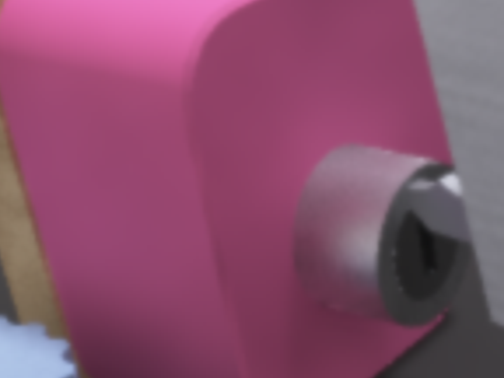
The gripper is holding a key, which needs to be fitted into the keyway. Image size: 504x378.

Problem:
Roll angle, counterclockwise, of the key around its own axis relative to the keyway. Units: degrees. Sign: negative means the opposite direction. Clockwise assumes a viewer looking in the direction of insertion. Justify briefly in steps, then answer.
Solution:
Across its tip, its midline runs from (411,184) to (414,200)
Matched to the keyway, that would run from (411,184) to (414,200)
So it's rolled about 0°
Final answer: 0
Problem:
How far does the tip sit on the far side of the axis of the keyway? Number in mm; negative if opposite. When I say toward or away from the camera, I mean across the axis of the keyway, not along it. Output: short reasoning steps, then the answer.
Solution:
Tip at (413,192), keyway at (427,246)
Gap along the axis ≈ 0.3 mm
Pushed straight in, it lands at (411,192)
Its miss has a component of 26.6 px closer to the camera
Scale that way ≈ 4.92 px/mm
Offset = 26.6 / 4.92 = 5.4 mm
Final answer: -5.4
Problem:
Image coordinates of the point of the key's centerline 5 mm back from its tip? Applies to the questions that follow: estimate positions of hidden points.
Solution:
(446,202)
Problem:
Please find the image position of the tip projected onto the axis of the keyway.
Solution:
(429,246)
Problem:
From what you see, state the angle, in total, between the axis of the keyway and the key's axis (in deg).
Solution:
6
